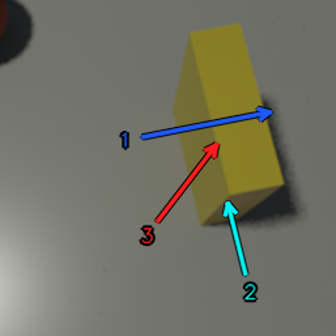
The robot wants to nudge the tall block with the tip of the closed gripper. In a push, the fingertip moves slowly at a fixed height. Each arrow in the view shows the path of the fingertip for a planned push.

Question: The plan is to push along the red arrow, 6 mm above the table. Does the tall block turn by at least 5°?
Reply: Yes
